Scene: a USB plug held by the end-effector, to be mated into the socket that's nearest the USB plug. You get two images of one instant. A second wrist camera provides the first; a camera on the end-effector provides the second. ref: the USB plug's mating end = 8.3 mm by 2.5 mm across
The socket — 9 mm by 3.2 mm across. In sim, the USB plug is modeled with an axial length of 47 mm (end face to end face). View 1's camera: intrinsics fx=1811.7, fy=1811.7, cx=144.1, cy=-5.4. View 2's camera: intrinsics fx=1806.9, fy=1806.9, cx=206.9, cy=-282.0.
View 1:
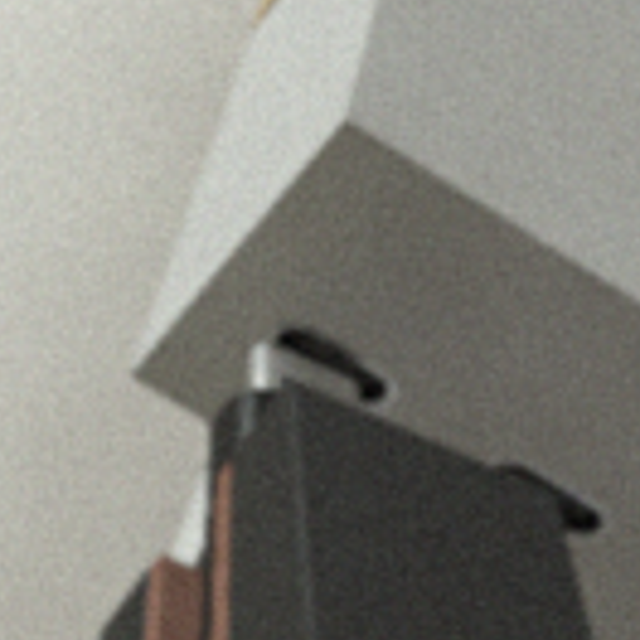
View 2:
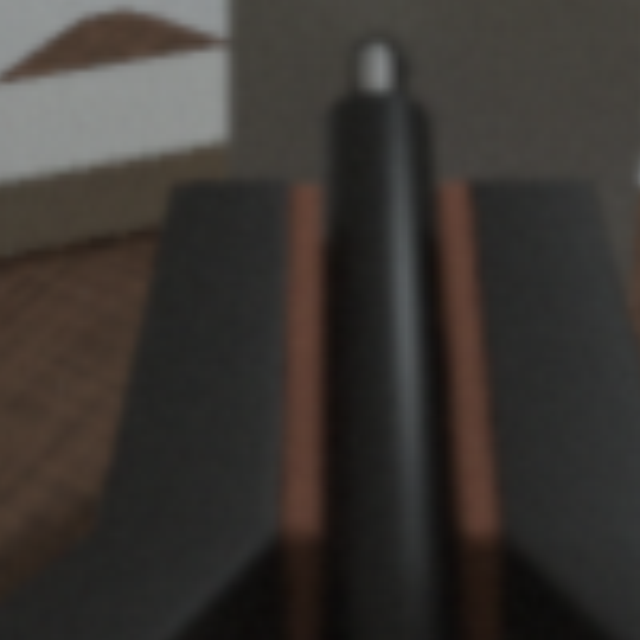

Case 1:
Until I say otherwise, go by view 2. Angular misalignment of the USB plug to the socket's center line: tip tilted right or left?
left
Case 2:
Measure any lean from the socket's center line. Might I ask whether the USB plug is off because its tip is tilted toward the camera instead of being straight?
Yes
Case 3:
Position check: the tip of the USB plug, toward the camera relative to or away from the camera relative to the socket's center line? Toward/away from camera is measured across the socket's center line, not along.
toward
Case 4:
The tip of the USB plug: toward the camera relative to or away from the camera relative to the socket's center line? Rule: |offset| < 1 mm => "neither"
toward
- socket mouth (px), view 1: [330, 366]
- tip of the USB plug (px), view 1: [303, 371]
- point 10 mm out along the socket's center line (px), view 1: [307, 468]
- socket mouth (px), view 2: [378, 97]
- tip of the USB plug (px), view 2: [376, 89]
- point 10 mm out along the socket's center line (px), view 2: [365, 180]
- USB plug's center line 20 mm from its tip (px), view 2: [382, 313]
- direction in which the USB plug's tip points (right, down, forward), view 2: [0.06, -0.50, 0.87]
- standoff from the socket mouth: 2.0 mm
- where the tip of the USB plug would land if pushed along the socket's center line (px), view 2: [378, 74]
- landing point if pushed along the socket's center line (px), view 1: [307, 352]
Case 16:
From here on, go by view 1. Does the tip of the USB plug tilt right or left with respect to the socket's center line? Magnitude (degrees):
10° left
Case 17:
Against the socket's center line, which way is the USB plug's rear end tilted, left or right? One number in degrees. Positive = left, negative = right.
-10
